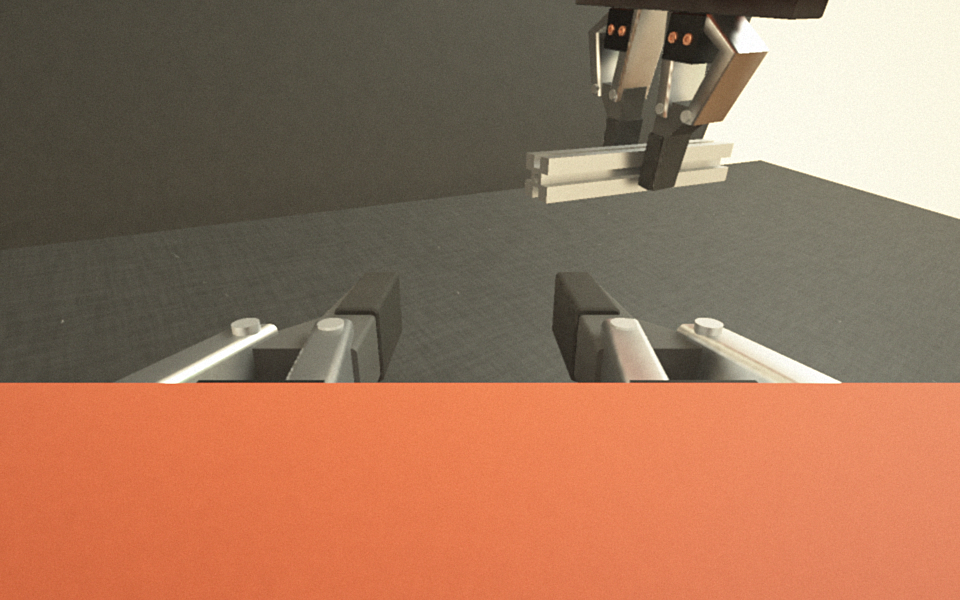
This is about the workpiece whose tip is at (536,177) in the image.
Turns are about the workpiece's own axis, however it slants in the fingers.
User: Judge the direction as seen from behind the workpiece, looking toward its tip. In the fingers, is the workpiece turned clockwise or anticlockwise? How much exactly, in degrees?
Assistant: Clockwise, 9°
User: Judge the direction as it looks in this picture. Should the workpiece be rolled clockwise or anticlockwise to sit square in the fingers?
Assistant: Clockwise
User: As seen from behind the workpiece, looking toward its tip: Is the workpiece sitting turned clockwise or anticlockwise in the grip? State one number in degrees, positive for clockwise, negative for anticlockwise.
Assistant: 9
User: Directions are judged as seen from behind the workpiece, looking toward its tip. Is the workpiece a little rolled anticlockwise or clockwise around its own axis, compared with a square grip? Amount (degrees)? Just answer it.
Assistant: Clockwise, 9°
